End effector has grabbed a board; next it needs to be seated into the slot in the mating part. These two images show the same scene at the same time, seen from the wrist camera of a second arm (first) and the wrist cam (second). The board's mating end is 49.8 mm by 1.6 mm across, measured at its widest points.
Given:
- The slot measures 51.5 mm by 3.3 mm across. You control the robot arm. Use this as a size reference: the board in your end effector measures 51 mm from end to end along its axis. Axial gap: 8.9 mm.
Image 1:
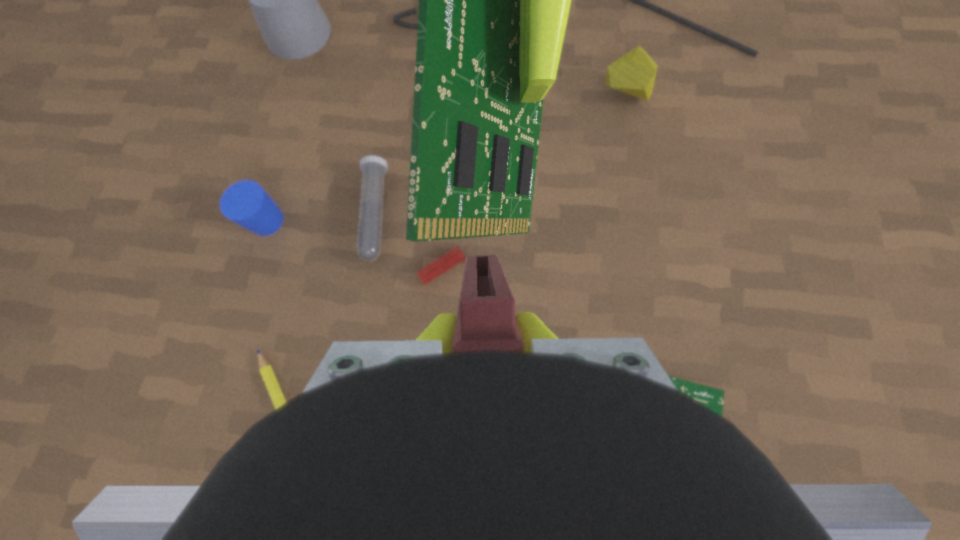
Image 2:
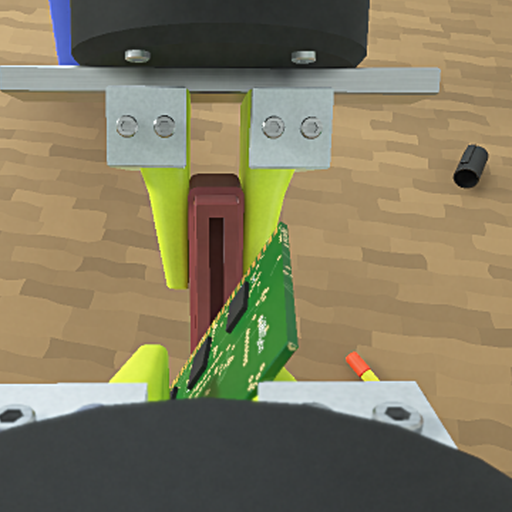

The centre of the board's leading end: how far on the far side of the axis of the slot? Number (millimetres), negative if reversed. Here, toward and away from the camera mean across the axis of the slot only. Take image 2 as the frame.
-5.9
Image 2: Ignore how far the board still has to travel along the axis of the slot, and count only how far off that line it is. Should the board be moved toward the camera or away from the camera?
away from the camera
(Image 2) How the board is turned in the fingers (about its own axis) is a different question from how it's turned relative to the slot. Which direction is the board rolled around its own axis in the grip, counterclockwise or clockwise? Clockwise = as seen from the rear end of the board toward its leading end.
clockwise
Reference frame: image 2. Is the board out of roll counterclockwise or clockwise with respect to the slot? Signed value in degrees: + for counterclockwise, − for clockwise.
-30
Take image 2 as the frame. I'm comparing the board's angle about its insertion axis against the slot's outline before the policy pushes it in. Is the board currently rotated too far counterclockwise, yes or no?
No.
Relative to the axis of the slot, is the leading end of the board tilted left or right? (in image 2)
right
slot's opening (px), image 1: [483, 271]
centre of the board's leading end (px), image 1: [481, 236]
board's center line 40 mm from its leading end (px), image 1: [498, 41]
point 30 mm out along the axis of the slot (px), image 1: [480, 140]
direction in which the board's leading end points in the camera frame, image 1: [-0.08, 0.98, 0.18]
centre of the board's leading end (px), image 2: [220, 318]
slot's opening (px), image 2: [216, 324]
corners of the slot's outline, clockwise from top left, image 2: [209, 217], [224, 217], [223, 417], [210, 417]
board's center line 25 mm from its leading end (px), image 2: [208, 379]
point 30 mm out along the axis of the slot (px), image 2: [221, 396]
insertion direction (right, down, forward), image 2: [0.01, -0.39, 0.92]
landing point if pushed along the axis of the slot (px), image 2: [218, 301]
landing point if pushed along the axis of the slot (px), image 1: [482, 275]
